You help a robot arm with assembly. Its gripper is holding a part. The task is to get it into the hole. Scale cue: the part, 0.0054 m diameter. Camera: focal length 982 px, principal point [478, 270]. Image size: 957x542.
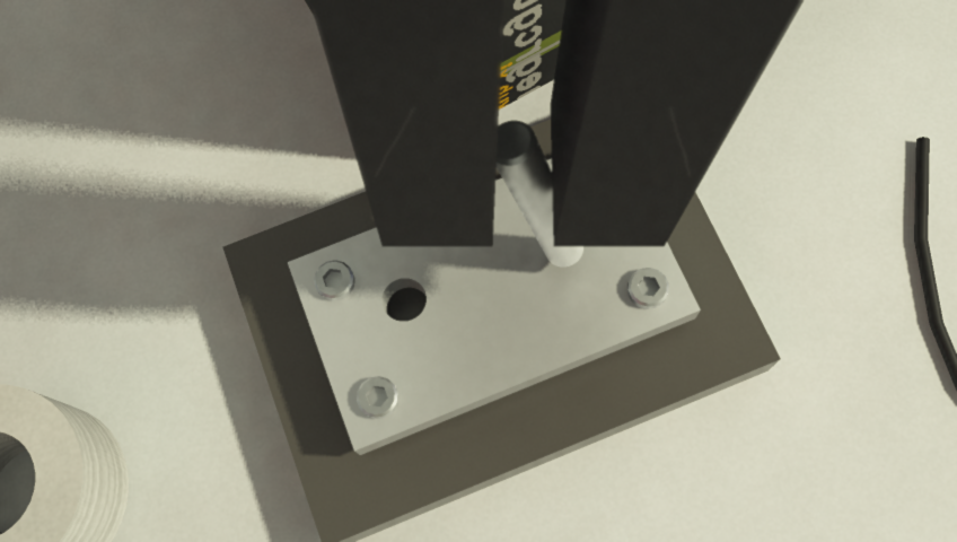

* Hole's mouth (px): [404, 299]
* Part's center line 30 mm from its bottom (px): [519, 159]
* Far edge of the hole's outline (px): [401, 278]
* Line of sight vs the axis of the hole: 18°
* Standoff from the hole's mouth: 3.2 mm
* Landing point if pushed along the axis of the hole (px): [564, 257]
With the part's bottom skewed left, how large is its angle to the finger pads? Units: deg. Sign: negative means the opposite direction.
-14
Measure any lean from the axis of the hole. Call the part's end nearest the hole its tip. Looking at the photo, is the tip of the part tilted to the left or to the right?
To the right.
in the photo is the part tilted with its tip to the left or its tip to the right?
right
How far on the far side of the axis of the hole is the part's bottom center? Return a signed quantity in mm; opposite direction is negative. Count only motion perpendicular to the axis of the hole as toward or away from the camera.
2.3
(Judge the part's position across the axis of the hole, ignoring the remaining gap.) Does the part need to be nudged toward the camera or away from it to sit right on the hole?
Toward it
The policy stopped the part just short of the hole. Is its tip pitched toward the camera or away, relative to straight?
Its tip is pitched toward the camera.
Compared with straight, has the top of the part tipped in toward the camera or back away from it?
It has tipped 3 degrees back away from the camera.
